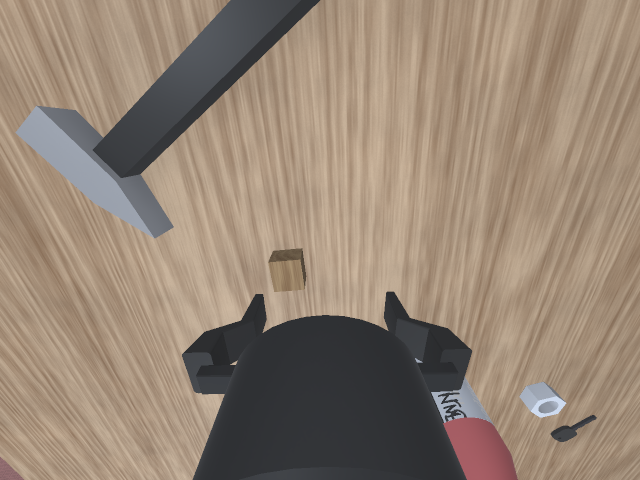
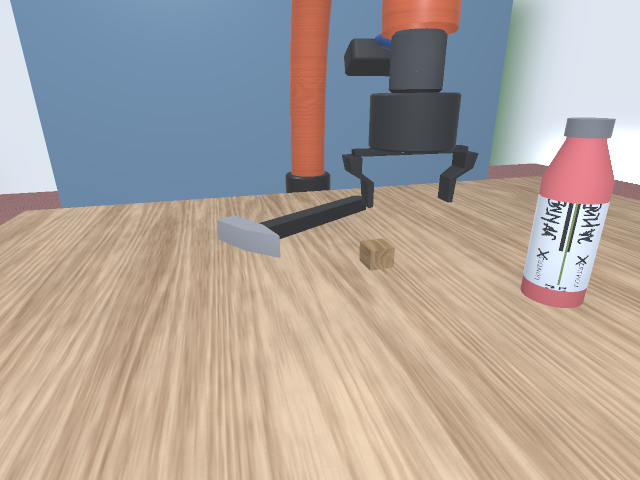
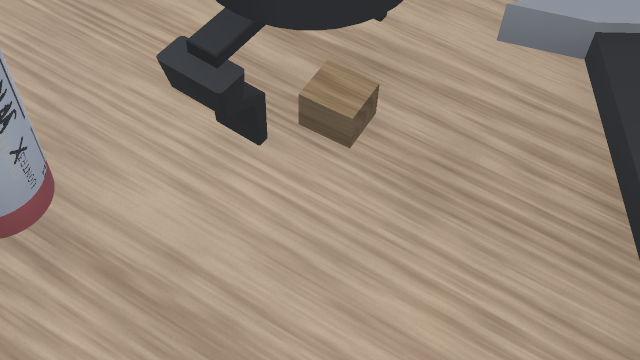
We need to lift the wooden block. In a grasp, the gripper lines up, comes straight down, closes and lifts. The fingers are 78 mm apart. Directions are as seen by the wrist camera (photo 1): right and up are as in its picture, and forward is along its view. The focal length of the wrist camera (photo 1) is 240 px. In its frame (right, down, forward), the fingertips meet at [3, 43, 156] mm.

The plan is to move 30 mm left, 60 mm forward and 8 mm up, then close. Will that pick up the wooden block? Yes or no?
Yes

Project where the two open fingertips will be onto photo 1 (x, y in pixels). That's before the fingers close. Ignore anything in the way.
[246, 279] and [332, 278]

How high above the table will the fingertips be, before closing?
5 mm
